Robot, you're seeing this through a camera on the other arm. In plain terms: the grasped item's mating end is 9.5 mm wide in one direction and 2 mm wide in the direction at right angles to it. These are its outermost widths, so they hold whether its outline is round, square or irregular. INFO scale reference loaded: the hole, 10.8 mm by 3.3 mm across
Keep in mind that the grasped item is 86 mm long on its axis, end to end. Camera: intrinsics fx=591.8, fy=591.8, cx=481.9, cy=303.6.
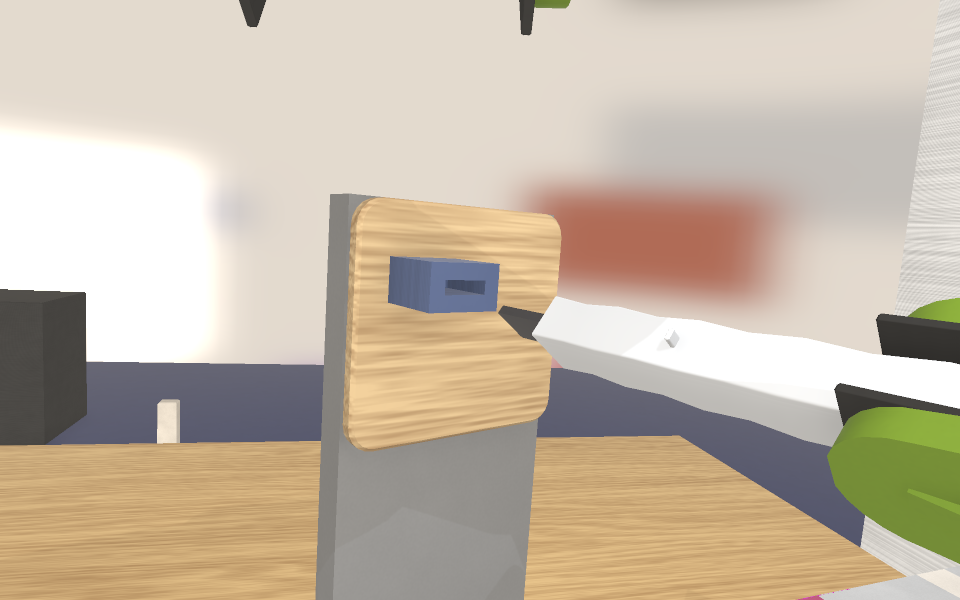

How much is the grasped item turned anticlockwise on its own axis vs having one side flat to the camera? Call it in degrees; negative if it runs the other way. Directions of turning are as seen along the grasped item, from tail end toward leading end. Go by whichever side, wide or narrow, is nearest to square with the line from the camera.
-26

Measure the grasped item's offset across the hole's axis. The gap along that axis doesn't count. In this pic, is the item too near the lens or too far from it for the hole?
Too far

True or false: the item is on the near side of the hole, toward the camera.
False

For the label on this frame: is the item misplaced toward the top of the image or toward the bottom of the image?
Bottom

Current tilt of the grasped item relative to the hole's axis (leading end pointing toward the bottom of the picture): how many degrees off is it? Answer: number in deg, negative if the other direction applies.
0

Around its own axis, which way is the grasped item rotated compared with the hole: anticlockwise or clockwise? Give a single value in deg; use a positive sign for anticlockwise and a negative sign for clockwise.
-38

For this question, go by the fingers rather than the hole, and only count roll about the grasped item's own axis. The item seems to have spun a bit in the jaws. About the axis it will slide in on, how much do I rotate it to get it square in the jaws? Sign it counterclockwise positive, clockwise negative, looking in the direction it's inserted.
-13°

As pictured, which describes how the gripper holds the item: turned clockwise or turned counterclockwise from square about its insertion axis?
It's held turned counterclockwise from square.
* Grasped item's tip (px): [511, 321]
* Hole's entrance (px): [465, 287]
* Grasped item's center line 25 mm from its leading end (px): [598, 341]
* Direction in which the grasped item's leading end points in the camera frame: [-0.61, -0.13, 0.78]
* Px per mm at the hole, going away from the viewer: 3.7

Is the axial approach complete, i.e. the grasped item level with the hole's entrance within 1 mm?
No
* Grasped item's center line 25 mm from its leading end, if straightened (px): [598, 341]
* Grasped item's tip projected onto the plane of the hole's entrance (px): [490, 316]
